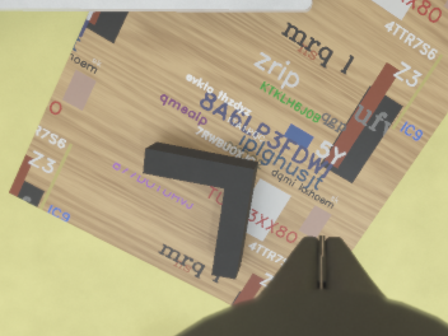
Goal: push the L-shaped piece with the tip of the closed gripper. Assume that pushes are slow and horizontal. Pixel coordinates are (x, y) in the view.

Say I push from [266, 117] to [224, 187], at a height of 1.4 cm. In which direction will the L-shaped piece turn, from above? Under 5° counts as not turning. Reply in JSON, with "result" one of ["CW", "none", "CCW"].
{"result": "none"}
